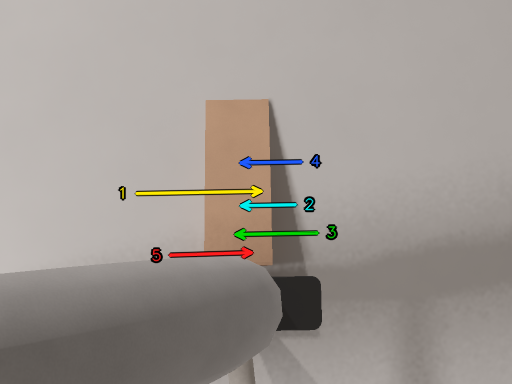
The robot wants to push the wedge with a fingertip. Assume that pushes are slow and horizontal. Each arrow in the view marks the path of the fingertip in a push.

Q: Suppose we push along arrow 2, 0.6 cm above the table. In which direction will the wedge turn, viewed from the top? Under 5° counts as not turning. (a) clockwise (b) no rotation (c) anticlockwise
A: b
